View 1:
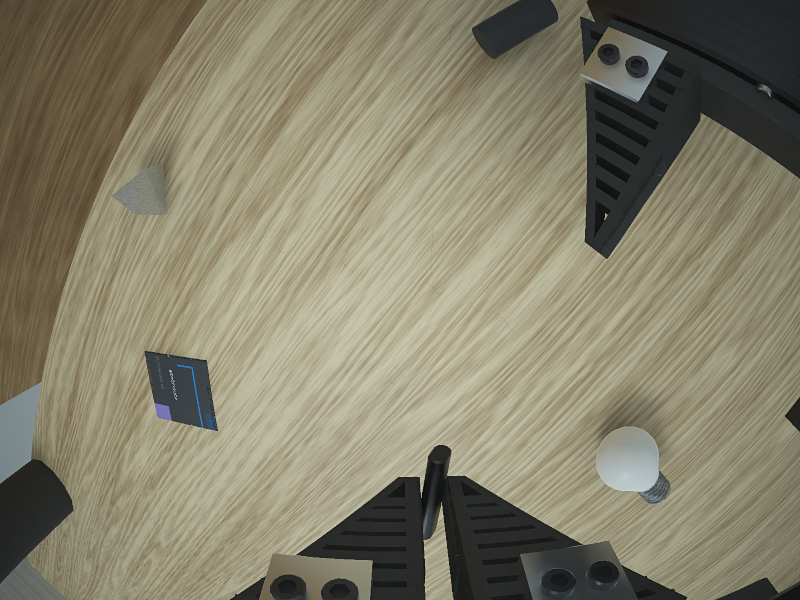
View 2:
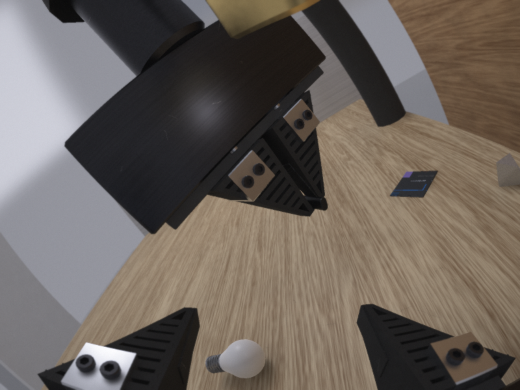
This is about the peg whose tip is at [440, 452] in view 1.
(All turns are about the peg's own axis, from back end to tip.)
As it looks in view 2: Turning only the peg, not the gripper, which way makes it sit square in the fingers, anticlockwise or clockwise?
anticlockwise

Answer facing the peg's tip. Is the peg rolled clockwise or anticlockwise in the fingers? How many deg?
clockwise, 25°
